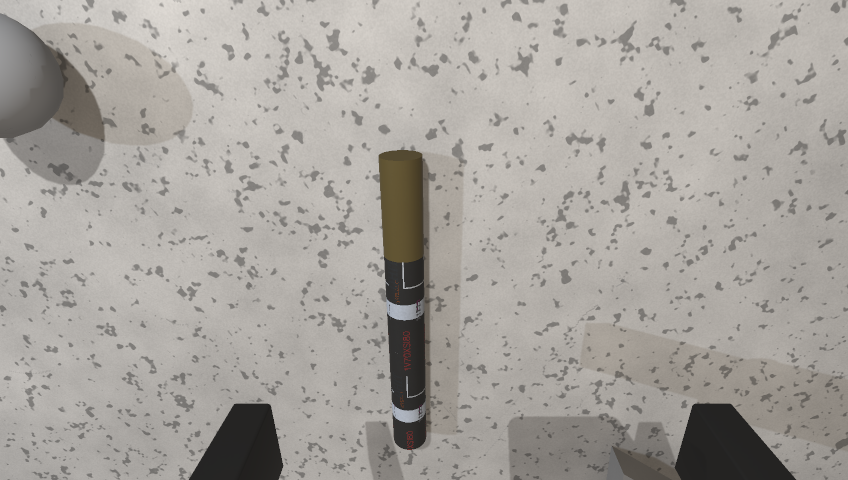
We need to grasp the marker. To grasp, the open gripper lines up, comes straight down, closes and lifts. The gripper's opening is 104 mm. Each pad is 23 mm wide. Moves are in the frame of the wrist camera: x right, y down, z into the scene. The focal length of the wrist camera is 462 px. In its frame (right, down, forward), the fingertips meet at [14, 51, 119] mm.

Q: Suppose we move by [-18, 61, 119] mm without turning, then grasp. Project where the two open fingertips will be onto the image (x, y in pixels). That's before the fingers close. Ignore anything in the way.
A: [315, 456] and [518, 457]

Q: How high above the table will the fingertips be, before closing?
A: 5 mm

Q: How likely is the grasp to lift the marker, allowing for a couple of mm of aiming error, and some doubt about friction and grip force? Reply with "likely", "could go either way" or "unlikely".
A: unlikely

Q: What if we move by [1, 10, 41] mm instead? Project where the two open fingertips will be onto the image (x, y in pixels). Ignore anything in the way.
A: [316, 416] and [617, 416]

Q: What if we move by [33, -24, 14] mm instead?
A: [405, 333] and [771, 331]

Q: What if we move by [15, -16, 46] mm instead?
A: [359, 338] and [653, 337]
